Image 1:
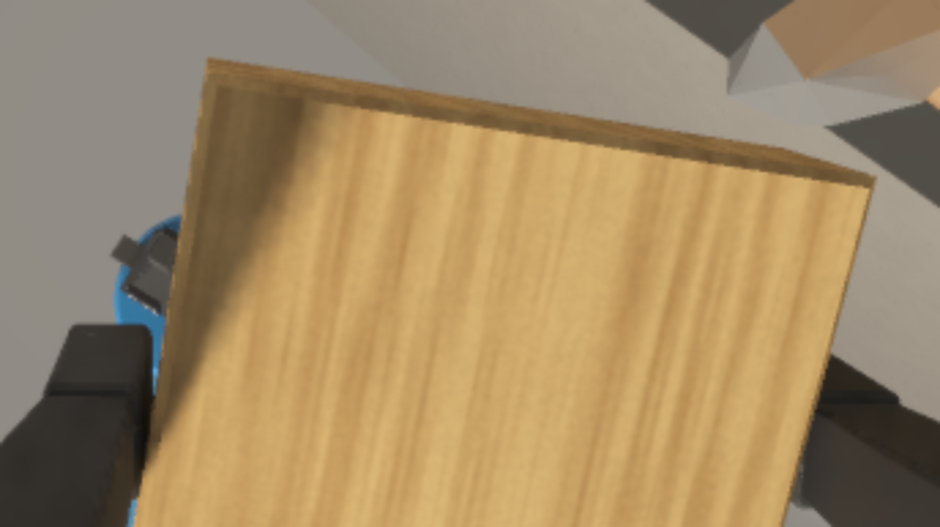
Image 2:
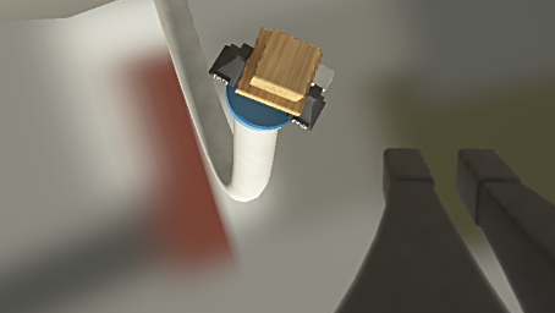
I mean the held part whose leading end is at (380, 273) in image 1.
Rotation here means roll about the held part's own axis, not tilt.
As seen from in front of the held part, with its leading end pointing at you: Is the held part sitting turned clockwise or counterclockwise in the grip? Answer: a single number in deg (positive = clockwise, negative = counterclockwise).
-9
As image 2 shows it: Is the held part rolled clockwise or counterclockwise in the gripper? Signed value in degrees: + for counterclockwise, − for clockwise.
9
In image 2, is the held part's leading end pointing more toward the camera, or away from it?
Toward
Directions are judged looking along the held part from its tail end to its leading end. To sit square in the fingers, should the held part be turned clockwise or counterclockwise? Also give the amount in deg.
9 degrees counterclockwise
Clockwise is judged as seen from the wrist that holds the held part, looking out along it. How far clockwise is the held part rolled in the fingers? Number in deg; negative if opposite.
9
